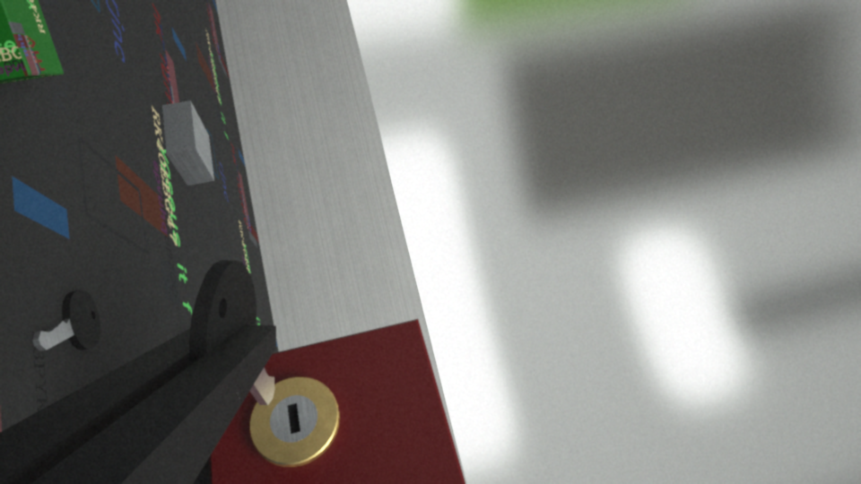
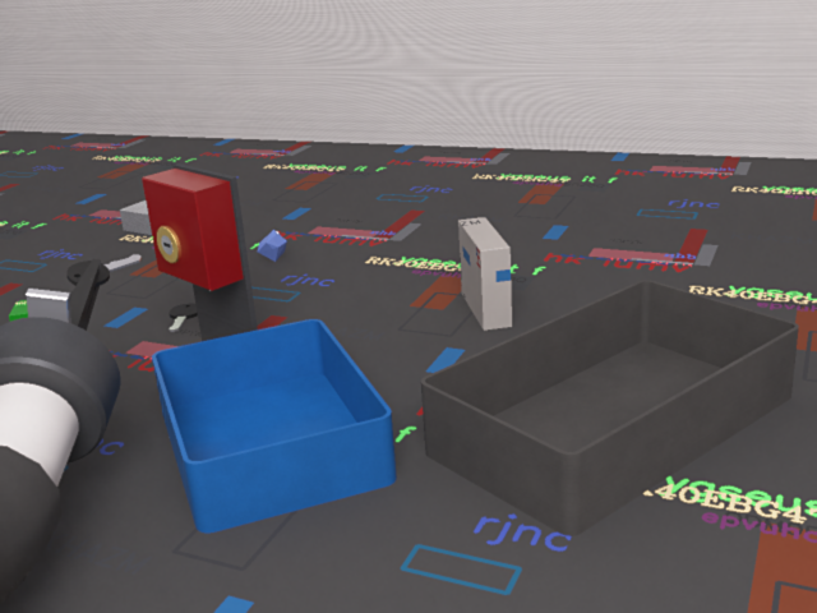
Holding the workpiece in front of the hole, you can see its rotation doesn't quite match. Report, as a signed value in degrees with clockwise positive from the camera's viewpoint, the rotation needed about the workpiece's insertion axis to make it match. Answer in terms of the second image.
-18 degrees

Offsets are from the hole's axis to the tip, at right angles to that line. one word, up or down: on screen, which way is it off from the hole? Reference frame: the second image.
down

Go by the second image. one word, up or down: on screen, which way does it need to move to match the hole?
up

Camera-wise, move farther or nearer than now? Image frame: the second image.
Nearer

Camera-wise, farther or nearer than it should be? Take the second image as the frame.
Farther
